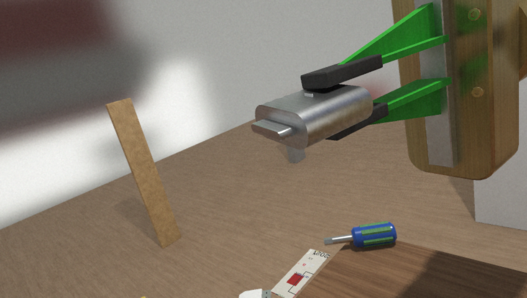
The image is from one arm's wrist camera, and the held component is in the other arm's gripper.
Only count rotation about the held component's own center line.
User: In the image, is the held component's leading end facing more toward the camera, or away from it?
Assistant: toward

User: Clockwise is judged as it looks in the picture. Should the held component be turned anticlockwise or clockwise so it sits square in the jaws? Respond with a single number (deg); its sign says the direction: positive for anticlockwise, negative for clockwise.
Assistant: +9
